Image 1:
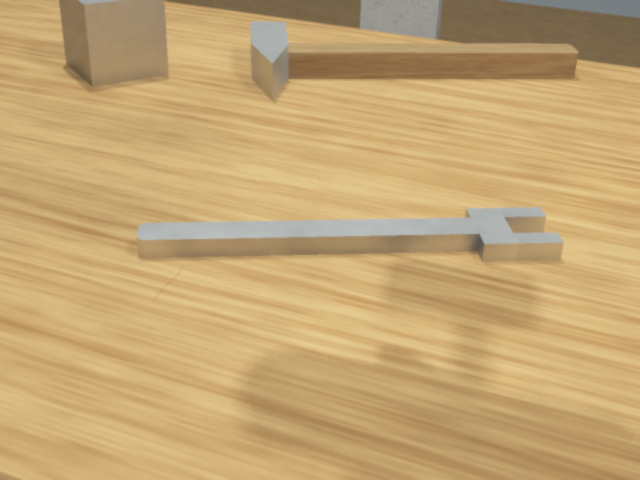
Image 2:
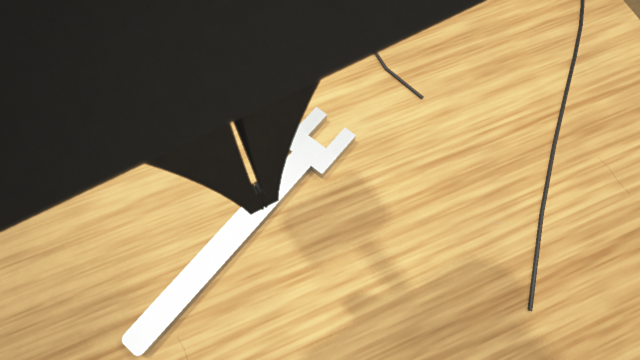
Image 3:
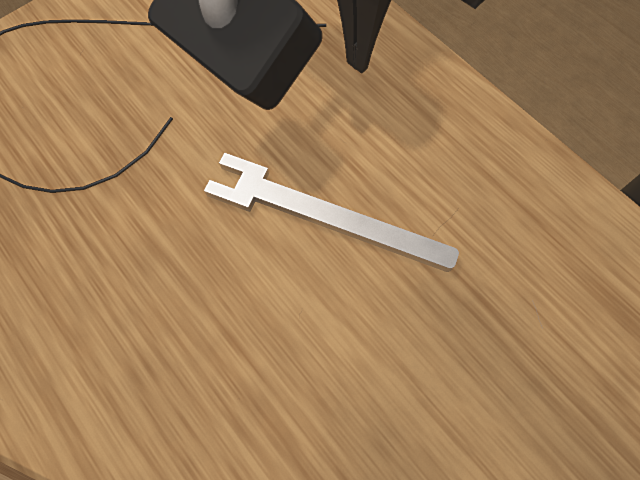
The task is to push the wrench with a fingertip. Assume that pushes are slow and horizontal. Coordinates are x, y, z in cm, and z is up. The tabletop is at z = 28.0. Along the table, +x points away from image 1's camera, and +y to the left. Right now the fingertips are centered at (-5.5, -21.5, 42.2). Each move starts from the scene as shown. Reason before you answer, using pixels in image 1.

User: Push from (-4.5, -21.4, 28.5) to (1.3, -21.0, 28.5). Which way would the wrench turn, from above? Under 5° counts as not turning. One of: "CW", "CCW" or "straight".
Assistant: Center of mass: (367, 236)
Path: (355, 267) to (343, 212)
Looking along the push, its line passes 1.0 cm left of the center of mass.
Pushing on the left turns it clockwise.
Answer: CW

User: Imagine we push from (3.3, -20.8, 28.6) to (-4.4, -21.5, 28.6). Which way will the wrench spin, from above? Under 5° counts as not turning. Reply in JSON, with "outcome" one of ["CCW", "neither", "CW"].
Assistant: Center of mass: (367, 236)
Path: (338, 194) to (356, 265)
Looking along the push, its line passes 1.0 cm right of the center of mass.
Pushing on the right turns it counterclockwise.
Answer: {"outcome": "CCW"}

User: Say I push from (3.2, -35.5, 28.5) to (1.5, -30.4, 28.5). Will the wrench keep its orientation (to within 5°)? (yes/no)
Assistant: Center of mass: (367, 236)
Path: (600, 203) to (516, 215)
The line of the push goes through the center of mass.
That leaves almost no lever to turn it.
Answer: yes

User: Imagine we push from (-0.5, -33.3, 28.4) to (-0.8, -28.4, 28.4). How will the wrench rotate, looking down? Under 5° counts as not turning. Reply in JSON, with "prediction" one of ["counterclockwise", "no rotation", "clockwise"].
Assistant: Center of mass: (367, 236)
Path: (578, 235) to (485, 236)
The line of the push goes through the center of mass.
That leaves almost no lever to turn it.
Answer: {"prediction": "no rotation"}

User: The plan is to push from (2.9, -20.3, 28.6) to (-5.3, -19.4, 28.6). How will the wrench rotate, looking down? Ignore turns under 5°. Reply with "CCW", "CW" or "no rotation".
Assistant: Center of mass: (367, 236)
Path: (329, 197) to (314, 274)
Looking along the push, its line passes 2.3 cm right of the center of mass.
Pushing on the right turns it counterclockwise.
Answer: CCW

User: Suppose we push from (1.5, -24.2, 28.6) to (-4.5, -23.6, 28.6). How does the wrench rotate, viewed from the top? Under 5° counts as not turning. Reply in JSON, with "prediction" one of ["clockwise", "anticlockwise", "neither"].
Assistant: Center of mass: (367, 236)
Path: (402, 211) to (399, 267)
Looking along the push, its line passes 1.7 cm left of the center of mass.
Pushing on the left turns it clockwise.
Answer: {"prediction": "clockwise"}

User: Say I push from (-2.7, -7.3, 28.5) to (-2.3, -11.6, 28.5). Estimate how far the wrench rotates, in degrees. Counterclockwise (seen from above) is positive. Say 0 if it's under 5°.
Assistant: Center of mass: (367, 236)
Path: (72, 242) to (159, 240)
The line of the push goes through the center of mass.
That leaves almost no lever to turn it.
Answer: 0
